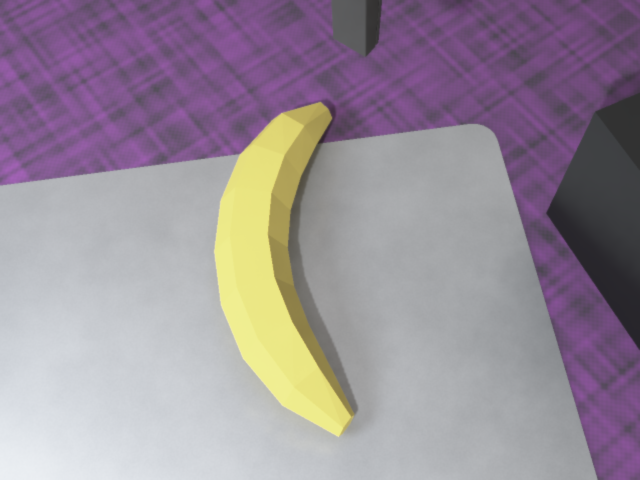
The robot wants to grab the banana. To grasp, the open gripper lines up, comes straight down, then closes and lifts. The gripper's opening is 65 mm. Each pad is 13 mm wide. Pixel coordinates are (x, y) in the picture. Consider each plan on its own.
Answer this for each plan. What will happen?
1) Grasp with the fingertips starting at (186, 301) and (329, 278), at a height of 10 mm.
It's held firmly, and lifts cleanly.
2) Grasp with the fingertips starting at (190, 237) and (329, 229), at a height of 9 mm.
It's held firmly, and lifts cleanly.
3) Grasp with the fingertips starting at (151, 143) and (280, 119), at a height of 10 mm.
A finger hits the banana on the way in.
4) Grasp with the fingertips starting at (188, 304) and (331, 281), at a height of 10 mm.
It's held firmly, and lifts cleanly.
